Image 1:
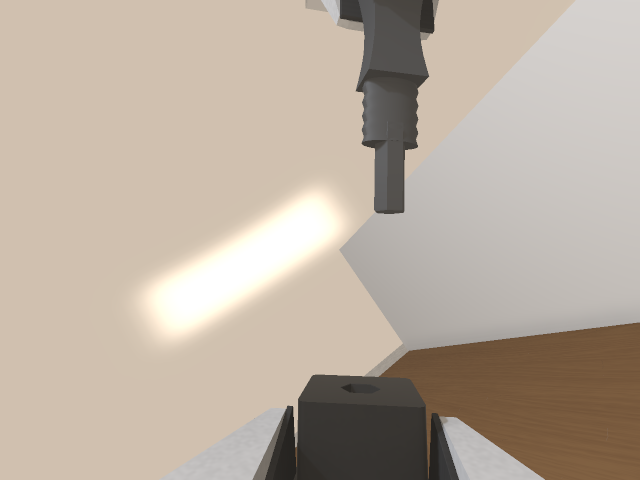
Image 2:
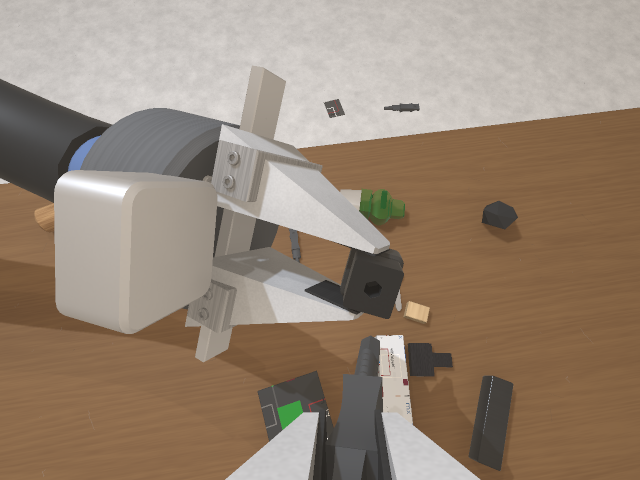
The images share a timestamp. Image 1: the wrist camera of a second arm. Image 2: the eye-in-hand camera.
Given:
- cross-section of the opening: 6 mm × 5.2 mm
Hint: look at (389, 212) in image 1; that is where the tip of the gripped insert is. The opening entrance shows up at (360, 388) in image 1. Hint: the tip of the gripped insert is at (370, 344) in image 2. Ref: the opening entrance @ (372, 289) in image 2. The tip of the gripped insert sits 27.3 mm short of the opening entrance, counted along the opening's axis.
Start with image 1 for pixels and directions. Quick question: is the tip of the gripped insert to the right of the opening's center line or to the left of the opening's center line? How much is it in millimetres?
Right, 4.8 mm
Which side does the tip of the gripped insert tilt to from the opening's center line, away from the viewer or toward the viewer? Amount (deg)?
Away, 6°
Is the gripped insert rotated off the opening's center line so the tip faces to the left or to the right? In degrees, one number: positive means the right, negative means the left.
-1
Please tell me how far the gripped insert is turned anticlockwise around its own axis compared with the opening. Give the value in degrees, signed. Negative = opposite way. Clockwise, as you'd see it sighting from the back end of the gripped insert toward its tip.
17
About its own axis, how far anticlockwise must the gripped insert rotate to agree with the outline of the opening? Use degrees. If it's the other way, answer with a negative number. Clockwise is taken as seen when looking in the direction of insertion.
-17
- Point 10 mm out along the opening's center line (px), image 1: (360, 320)
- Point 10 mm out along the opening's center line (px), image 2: (374, 301)
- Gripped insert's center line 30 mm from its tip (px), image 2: (358, 433)
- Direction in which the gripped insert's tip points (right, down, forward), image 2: [0.21, -0.19, 0.96]
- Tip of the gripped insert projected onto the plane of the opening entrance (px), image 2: (367, 302)
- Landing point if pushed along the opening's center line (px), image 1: (392, 390)
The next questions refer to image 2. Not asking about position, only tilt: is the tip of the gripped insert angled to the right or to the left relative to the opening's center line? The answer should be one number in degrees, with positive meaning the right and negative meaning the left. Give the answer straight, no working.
6
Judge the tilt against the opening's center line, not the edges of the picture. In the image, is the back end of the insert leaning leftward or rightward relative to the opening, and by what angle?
Leftward, 6°
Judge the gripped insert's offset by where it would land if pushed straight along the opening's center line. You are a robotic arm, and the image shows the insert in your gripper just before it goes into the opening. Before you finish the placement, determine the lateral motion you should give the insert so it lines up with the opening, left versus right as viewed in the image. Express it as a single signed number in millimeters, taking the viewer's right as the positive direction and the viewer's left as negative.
+1.9 mm
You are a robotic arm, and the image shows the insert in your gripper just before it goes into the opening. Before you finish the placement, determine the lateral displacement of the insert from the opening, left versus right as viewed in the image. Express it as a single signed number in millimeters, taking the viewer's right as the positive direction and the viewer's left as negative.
-1.9 mm
